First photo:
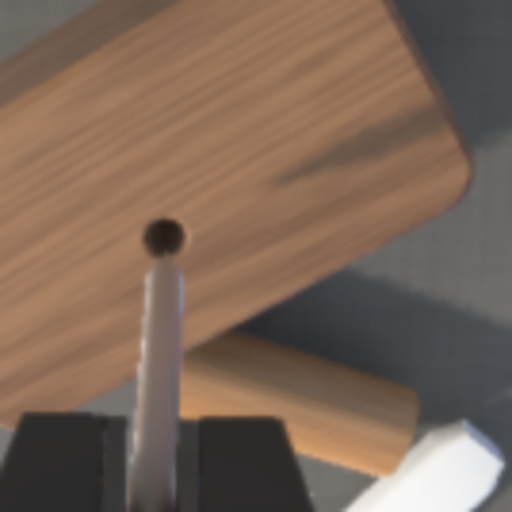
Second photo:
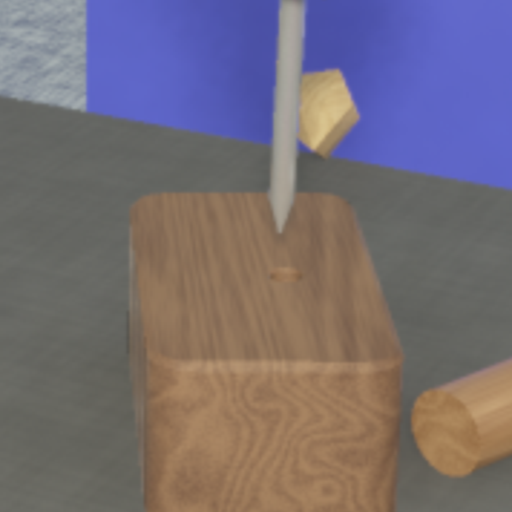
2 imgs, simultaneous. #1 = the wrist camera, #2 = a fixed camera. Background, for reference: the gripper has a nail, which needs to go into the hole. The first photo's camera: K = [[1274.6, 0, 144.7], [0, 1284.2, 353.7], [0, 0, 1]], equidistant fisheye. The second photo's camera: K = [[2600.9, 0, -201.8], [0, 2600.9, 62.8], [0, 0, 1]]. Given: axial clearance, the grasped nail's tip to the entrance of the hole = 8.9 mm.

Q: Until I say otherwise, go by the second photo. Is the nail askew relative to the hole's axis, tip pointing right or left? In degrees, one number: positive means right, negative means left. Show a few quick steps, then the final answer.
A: Tip at (279, 232)
30 mm back along its center line: (287, 92)
If it were straight, that would be at (284, 90)
The difference has a component of 3.9 px right
At about 5.21 px/mm, that's 3.9 / 5.21 = 0.7 mm
Its back end leans asin(0.7 / 30) = 1° that way, so its tip points left
=> -1
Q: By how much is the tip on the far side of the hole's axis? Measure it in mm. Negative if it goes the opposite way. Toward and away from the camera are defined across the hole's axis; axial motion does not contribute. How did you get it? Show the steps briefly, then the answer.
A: The second photo: tip at (279, 232), hole at (285, 275)
The first photo: tip at (166, 254), hole at (166, 238)
Let g be the gap along the axis, d the offset away from the second photo's camera, and s the offset to the right in the second photo
s ≈ -1.3 mm
In the second photo it looks 8.5 mm out along the axis: 0.92 g + 0.4 d = 8.5
In the first photo it looks 0.1 mm across the axis (right is positive): 0.9 d + 0.43 s = 0.1
Solving: g = 8.9 mm, d = 0.7 mm
=> 0.7
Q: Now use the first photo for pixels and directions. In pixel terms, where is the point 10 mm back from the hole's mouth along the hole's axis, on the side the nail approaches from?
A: (165, 267)
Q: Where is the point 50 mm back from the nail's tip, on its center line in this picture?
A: (154, 469)
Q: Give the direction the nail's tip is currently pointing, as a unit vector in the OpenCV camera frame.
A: [0.04, -0.52, 0.85]
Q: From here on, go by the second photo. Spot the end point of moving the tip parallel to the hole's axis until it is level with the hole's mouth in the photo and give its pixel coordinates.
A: (278, 273)
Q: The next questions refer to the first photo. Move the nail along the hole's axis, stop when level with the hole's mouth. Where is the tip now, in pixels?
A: (166, 229)
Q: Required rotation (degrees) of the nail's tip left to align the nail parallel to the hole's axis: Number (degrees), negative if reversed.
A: 1
